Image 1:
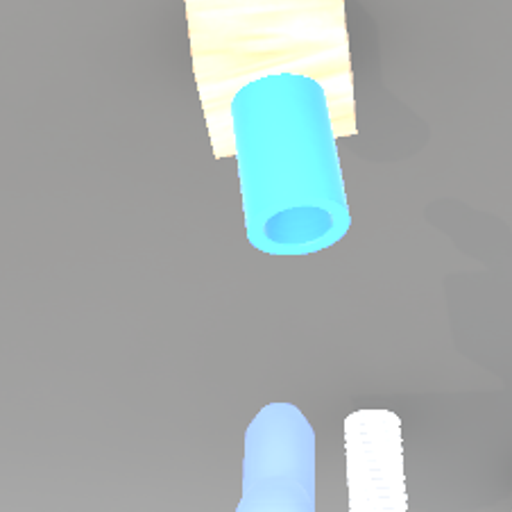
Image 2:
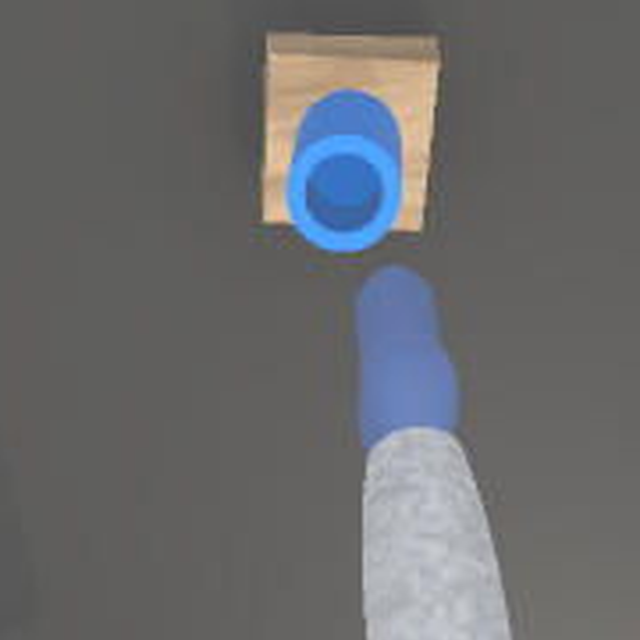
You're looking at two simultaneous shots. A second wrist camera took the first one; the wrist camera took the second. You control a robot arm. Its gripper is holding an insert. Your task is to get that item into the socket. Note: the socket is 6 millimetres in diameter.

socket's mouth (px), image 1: (298, 226)
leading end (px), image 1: (280, 418)
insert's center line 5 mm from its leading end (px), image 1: (279, 472)
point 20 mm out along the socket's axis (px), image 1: (336, 456)
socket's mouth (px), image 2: (343, 194)
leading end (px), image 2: (391, 286)
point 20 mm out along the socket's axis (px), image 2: (334, 290)
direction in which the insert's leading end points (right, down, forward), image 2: [-0.03, -0.82, 0.58]
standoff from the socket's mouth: 16.7 mm
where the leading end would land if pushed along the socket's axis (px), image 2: (392, 206)
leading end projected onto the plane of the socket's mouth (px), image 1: (254, 230)
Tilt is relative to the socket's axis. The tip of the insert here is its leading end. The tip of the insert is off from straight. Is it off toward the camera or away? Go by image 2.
toward
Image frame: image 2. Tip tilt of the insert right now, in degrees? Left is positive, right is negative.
+6°
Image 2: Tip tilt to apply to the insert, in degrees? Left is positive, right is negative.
-6°
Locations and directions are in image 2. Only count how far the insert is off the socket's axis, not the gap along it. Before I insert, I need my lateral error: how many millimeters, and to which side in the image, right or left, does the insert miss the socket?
3.8 mm, right
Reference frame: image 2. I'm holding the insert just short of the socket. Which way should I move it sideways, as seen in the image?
Left.
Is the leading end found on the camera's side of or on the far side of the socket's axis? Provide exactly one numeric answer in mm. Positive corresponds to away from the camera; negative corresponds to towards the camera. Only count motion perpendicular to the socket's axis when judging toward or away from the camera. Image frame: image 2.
0.9
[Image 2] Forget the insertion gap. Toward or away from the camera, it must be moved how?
Toward the camera
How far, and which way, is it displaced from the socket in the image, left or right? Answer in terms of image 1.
3.8 mm left
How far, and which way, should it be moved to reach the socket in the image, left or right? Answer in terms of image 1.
3.8 mm right
